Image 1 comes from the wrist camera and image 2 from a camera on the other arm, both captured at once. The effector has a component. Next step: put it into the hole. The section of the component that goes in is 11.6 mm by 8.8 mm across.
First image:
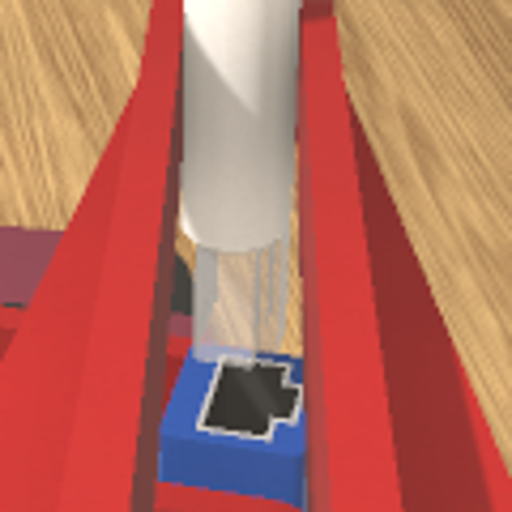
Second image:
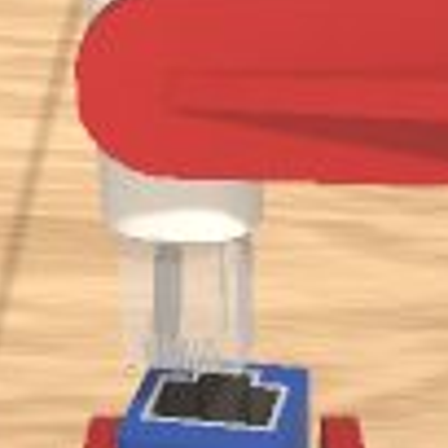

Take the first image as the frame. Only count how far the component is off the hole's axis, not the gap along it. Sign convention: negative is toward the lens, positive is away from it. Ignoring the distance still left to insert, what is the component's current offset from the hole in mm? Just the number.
2
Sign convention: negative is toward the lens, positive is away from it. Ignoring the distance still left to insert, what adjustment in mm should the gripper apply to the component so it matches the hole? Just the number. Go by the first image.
-2
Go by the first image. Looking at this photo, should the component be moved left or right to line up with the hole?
It should be moved right.
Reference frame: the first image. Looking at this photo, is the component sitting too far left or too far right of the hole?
It's sitting too far left.
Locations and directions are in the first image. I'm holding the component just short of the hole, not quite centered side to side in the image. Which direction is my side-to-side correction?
Rightward.
